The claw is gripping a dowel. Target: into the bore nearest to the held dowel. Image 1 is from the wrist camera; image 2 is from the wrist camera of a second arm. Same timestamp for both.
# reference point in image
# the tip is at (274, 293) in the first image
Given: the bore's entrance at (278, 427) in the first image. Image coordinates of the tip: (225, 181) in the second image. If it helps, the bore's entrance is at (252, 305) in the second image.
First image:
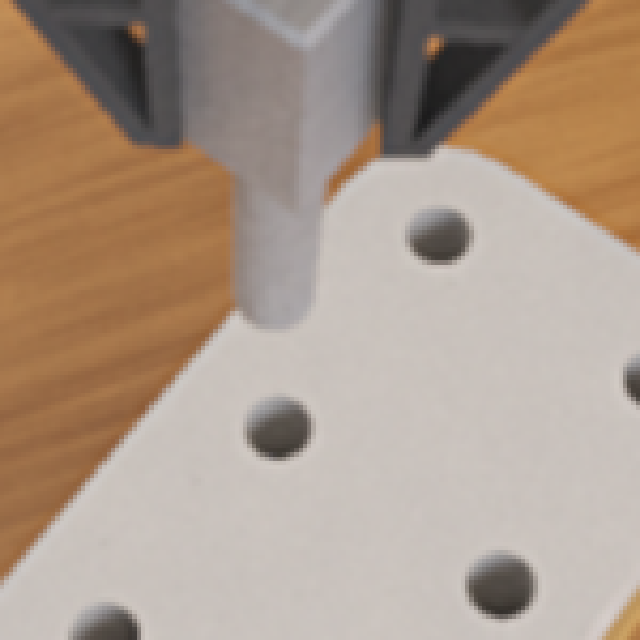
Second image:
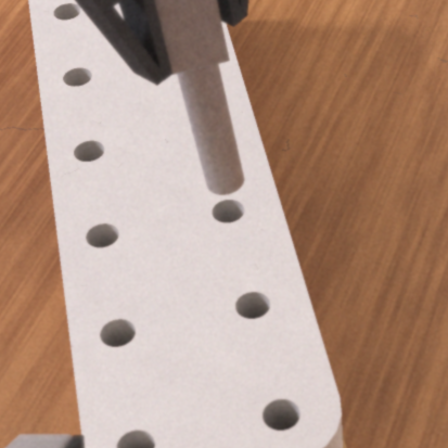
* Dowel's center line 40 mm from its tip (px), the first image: (287, 14)
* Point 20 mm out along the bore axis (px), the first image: (270, 334)
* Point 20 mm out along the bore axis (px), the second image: (242, 230)
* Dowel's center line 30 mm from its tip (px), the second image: (187, 29)
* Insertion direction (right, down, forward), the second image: [0.04, 0.61, 0.79]
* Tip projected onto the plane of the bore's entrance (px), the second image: (242, 303)
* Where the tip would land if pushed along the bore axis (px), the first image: (286, 445)

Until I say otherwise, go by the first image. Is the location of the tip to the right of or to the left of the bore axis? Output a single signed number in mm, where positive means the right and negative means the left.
+0.6

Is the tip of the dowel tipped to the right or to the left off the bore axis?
Left

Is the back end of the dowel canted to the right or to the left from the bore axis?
Right

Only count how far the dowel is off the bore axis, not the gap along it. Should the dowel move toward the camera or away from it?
away

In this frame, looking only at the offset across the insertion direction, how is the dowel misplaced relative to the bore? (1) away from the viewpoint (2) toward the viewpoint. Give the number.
2

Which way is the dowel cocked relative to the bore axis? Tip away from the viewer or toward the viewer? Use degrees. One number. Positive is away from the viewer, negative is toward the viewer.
+3

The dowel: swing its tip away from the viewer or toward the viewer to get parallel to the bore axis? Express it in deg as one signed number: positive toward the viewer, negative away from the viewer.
+3
